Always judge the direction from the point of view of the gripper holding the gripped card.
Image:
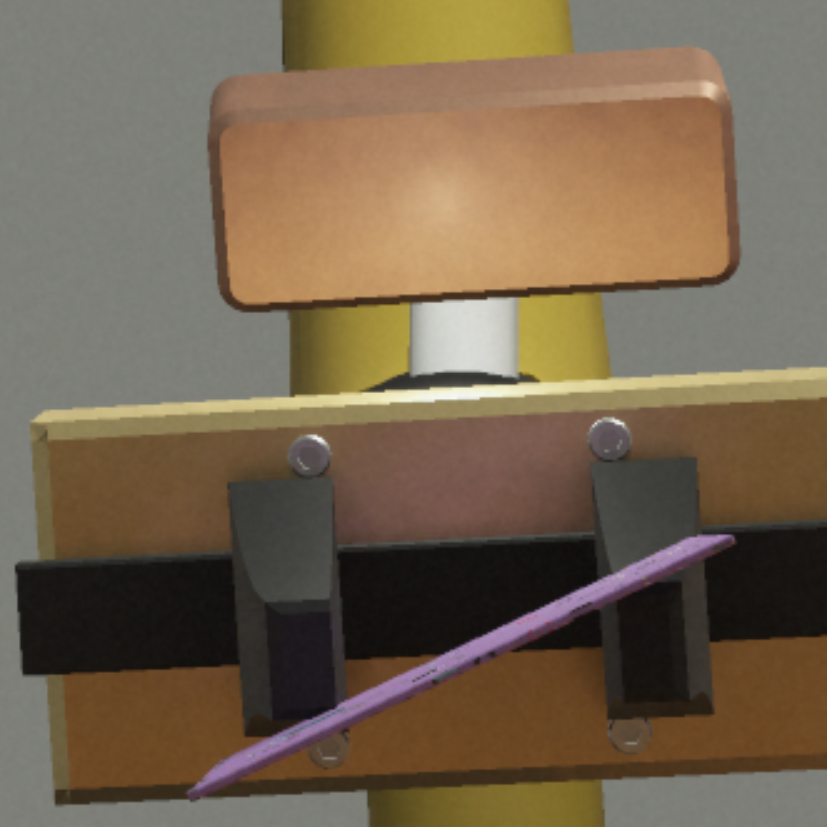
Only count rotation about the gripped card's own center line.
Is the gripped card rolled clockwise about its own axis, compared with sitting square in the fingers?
Yes
